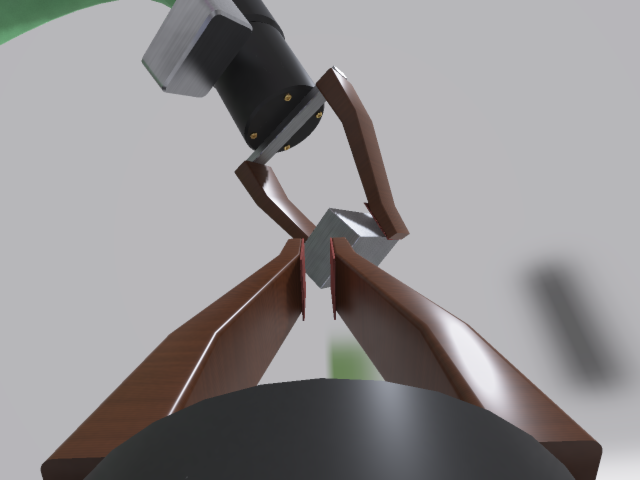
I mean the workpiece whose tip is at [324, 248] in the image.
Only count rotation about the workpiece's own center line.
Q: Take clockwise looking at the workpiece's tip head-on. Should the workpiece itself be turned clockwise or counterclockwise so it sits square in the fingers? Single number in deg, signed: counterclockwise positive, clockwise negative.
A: -16
